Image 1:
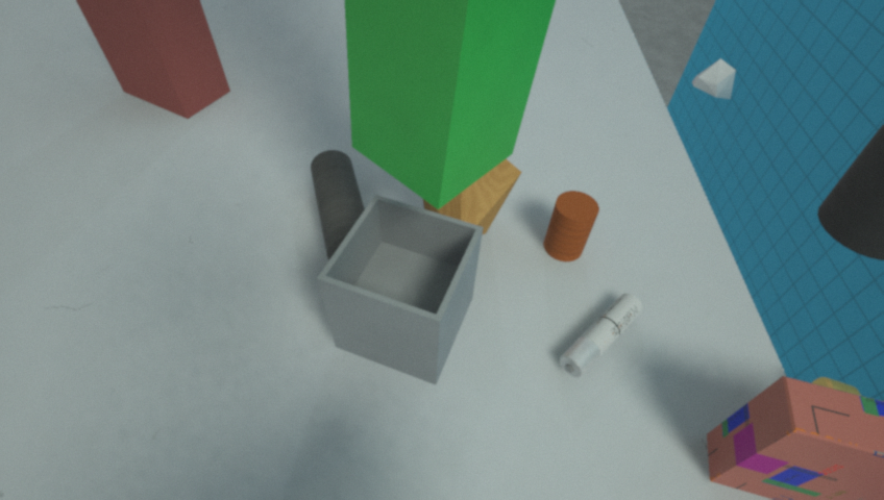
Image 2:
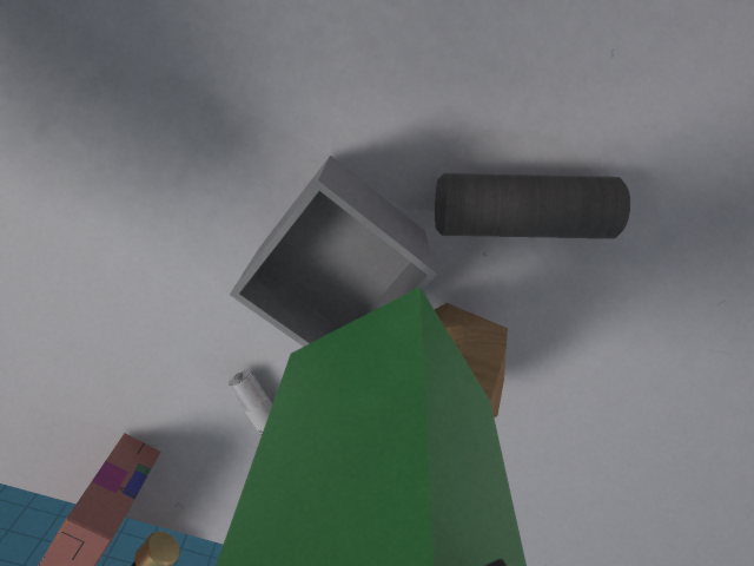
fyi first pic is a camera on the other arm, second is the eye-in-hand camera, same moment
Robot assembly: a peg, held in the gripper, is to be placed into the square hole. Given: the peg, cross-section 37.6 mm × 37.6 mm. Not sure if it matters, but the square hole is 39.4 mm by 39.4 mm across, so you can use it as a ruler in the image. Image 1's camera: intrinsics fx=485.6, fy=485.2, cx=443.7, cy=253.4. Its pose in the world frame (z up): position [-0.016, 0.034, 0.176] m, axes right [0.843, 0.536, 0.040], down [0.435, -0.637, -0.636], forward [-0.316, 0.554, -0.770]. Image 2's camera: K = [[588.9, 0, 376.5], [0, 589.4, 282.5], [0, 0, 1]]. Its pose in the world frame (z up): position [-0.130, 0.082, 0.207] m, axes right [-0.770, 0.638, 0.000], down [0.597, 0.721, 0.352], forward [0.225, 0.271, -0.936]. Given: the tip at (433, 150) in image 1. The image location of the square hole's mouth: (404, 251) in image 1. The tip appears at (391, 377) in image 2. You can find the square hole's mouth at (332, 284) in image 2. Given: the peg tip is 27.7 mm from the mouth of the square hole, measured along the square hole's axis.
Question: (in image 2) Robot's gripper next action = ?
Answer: Swing the peg's tail end 2° to the right and 3° nearer to the camera, pivoting on its tip. Twist it 20° anticlockwise, as seen from its tail end. Shift the peg 17.7 mm to the left and 14.0 mm nearer to the camera. Then slide it straight in.

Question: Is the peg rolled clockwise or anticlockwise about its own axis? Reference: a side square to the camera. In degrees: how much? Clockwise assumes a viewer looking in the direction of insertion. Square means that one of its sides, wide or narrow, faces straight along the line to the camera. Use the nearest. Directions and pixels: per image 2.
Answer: anticlockwise, 32°
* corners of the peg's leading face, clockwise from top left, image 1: (351, 146), (430, 102), (512, 154), (438, 209)
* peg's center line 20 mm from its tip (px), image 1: (440, 98)
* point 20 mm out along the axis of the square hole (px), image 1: (402, 210)
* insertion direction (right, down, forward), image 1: [-0.04, 0.64, 0.77]
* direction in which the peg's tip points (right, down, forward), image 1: [-0.11, 0.61, 0.78]
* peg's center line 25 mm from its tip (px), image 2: (388, 440)
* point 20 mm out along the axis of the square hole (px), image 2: (327, 311)
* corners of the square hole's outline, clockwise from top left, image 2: (319, 190), (427, 274), (344, 368), (238, 293)
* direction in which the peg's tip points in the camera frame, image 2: [0.05, -0.40, 0.91]
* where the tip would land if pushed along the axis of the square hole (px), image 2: (389, 331)
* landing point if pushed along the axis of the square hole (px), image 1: (432, 209)
